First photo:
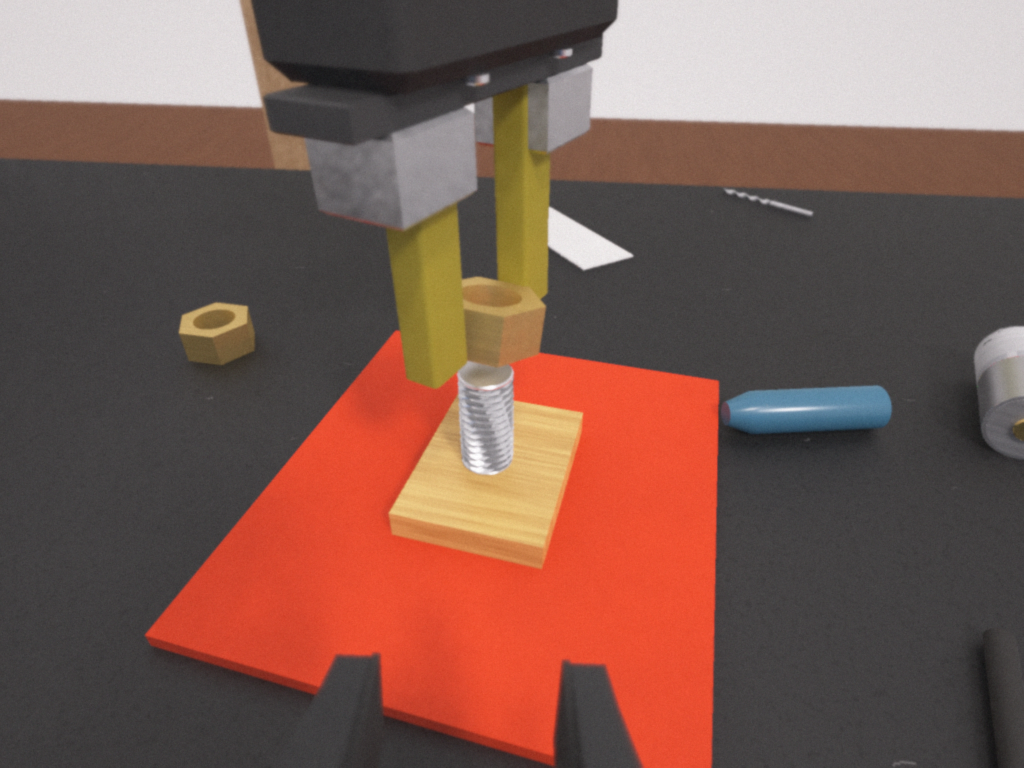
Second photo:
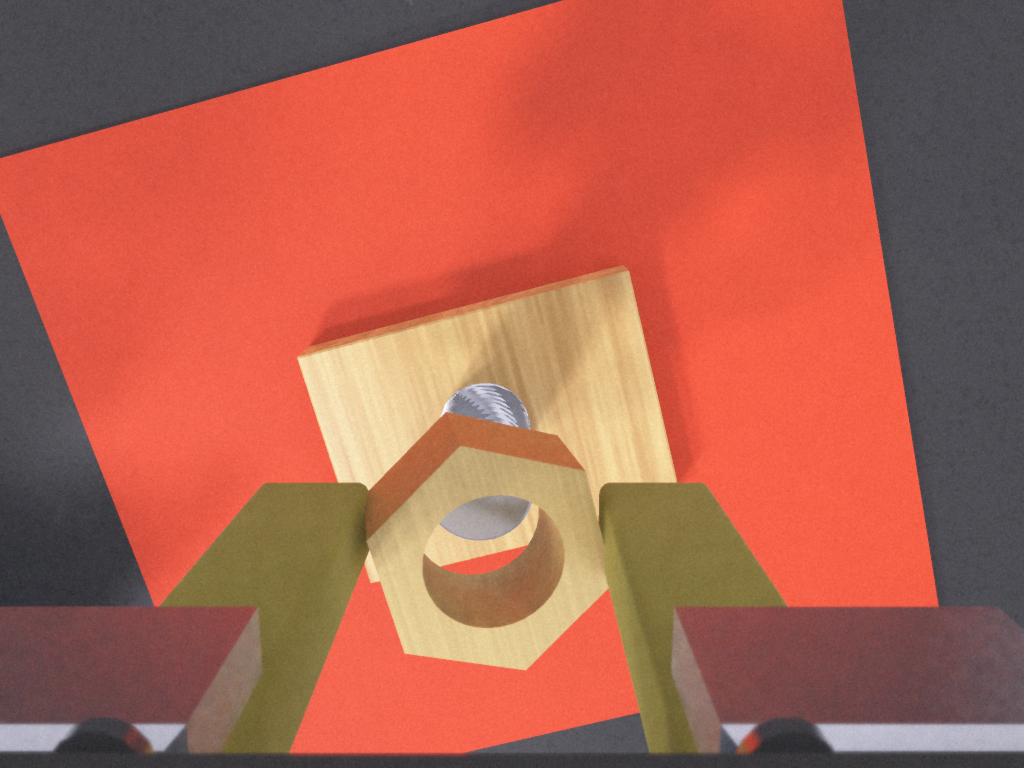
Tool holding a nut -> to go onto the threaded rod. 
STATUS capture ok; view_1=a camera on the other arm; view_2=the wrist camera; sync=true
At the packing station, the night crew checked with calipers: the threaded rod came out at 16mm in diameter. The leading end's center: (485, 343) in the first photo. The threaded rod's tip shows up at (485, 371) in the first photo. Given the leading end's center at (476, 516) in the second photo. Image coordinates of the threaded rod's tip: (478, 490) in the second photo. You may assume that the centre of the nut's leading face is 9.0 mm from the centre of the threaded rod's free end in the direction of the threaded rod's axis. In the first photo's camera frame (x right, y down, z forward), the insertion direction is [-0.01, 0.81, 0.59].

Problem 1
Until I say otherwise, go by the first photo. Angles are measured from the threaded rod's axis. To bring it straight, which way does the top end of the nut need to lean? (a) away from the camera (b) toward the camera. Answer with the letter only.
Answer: b
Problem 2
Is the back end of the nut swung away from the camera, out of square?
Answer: Yes
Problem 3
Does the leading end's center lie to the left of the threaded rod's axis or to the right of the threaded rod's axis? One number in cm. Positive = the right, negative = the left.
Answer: 0.00
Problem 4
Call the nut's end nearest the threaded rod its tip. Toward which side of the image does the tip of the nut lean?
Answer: Left
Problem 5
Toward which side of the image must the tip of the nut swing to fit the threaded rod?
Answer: Right
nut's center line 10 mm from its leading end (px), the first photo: (488, 308)
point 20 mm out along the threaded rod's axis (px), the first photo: (484, 307)
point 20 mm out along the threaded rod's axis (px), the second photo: (472, 551)
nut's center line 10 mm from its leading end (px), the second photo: (489, 549)
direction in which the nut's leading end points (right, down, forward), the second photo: [-0.19, -0.25, 0.95]
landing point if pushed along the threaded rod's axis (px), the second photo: (478, 491)
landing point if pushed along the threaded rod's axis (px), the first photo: (485, 371)
